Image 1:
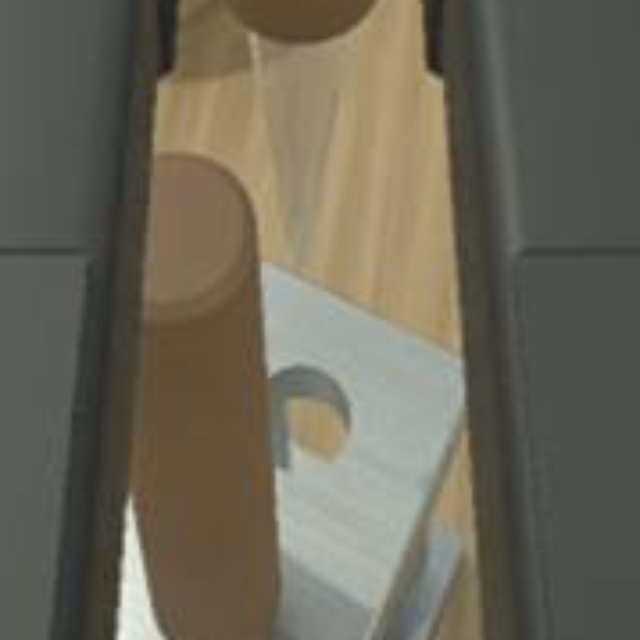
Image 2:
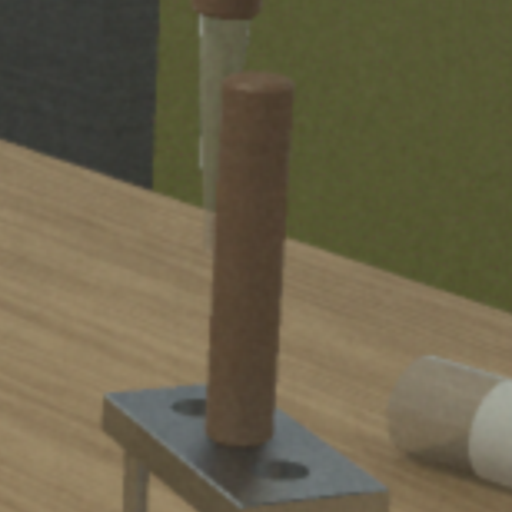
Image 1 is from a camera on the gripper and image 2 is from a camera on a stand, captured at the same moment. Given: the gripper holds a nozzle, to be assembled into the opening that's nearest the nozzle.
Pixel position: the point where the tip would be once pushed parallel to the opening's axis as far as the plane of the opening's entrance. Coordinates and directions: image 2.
[200, 406]

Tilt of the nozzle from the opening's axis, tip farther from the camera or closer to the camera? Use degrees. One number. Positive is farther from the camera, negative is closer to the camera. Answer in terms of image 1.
+1.0

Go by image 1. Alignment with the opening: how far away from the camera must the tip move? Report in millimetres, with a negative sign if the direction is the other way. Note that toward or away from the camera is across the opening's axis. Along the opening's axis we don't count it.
-0.4

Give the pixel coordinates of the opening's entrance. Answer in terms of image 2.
[199, 408]

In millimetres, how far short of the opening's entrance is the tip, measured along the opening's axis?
31.6 mm

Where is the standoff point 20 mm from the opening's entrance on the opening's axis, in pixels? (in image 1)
[295, 326]

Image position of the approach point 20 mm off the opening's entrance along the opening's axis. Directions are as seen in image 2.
[204, 309]

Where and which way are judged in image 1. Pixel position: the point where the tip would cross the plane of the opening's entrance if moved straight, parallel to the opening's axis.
[306, 414]

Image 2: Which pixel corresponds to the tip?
[208, 250]

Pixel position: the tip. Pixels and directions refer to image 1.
[300, 262]

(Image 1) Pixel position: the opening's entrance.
[300, 418]

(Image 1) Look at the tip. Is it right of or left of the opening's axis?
right

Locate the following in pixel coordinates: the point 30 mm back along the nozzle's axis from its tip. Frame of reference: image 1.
[300, 87]

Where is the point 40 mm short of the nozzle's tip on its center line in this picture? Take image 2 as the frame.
[223, 42]

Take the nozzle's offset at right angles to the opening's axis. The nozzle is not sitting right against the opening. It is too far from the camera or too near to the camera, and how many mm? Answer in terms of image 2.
Too far from the camera, by 0.8 mm.

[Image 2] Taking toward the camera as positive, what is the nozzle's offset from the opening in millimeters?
-0.8 mm
